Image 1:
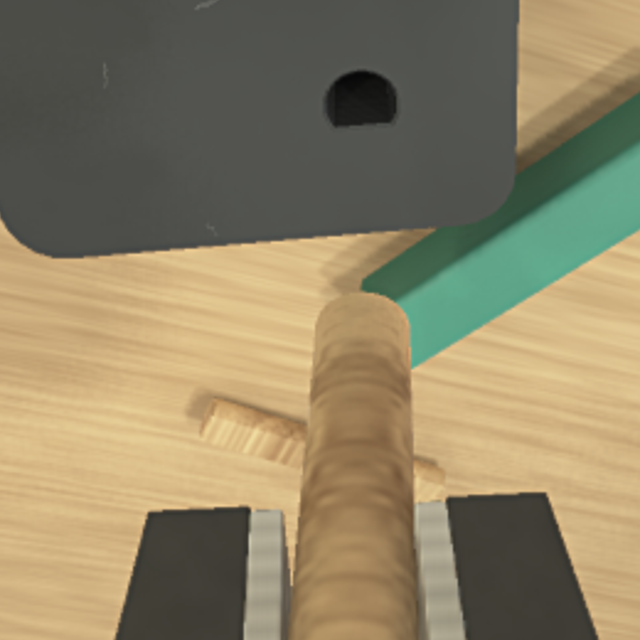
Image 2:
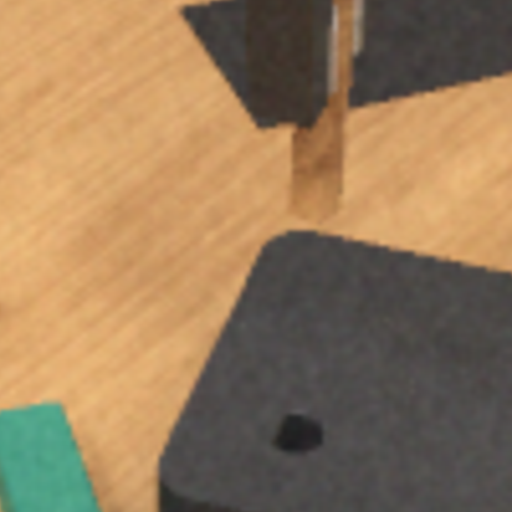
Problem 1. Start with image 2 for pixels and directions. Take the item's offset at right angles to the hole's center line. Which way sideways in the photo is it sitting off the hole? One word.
right

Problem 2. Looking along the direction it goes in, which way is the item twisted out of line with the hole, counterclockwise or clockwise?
It's twisted 3.9° clockwise out of line.

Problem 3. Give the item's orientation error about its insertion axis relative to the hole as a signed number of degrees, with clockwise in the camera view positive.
3.9°

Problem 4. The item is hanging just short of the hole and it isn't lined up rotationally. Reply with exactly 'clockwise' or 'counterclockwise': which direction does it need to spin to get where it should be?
counterclockwise

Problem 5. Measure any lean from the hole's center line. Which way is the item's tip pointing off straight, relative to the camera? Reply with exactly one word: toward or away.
toward
